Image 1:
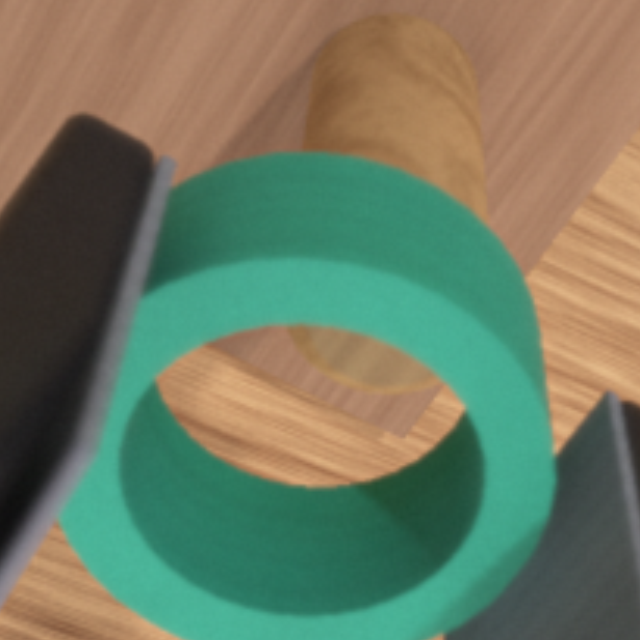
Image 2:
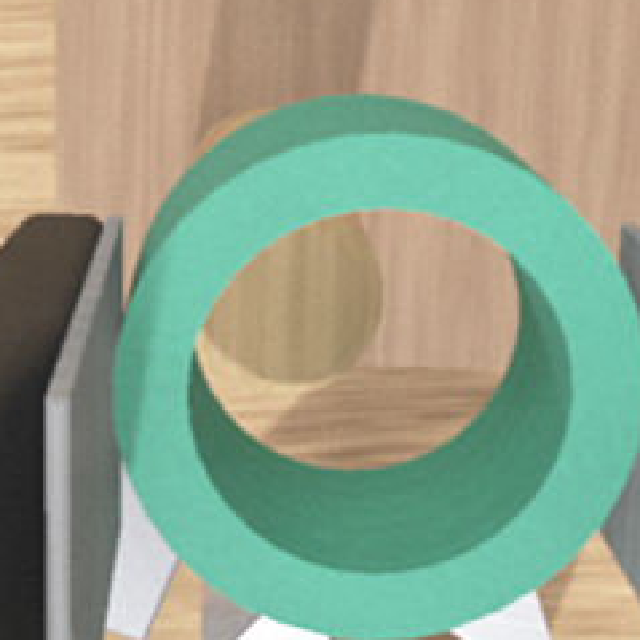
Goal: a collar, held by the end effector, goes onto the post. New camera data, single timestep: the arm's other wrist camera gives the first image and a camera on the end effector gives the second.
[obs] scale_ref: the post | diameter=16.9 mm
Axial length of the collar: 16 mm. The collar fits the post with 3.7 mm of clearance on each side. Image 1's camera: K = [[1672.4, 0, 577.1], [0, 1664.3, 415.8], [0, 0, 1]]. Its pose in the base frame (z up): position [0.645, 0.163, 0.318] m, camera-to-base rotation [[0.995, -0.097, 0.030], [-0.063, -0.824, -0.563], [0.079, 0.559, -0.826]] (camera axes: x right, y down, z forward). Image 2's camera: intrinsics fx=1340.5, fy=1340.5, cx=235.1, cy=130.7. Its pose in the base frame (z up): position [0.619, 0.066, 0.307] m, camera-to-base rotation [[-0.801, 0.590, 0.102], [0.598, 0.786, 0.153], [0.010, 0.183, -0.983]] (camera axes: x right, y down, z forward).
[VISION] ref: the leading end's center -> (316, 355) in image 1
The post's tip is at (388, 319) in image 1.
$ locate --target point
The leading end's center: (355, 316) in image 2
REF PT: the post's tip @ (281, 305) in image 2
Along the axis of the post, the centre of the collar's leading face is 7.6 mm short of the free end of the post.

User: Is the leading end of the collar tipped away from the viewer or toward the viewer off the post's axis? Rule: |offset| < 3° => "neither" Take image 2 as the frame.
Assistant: neither

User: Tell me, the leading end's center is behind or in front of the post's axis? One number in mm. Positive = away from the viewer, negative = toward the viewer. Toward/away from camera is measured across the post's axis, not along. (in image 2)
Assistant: -0.4
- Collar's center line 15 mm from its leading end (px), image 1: (304, 473)
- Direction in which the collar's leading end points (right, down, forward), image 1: [-0.08, -0.56, 0.83]
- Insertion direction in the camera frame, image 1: [-0.08, -0.56, 0.83]
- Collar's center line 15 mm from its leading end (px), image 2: (379, 392)
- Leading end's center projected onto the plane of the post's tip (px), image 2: (346, 286)
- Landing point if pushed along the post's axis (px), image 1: (320, 305)

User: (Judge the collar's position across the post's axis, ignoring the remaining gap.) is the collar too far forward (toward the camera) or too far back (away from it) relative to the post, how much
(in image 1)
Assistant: too far forward, 0.9 mm

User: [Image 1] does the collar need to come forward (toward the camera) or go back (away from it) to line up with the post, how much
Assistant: back, 0.9 mm

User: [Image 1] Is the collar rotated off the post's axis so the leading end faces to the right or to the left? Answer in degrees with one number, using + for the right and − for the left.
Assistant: 0
